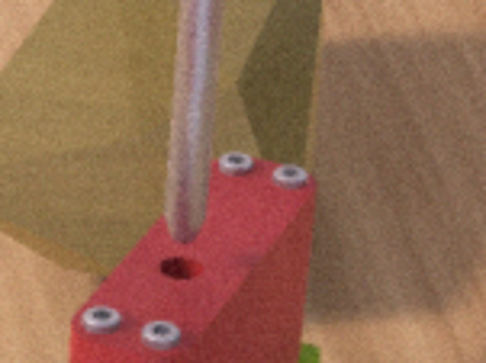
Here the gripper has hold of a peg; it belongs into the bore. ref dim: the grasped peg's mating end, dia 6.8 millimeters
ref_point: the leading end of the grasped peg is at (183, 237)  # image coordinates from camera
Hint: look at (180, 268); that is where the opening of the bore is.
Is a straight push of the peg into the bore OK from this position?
Yes. It's lined up and straight, so push it straight in.
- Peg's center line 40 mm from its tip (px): (201, 8)
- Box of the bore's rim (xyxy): [158, 257, 203, 279]
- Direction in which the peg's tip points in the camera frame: [-0.10, 0.89, 0.45]
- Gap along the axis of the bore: 5.7 mm
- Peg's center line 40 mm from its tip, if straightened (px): (201, 8)
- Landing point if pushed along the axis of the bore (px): (181, 268)
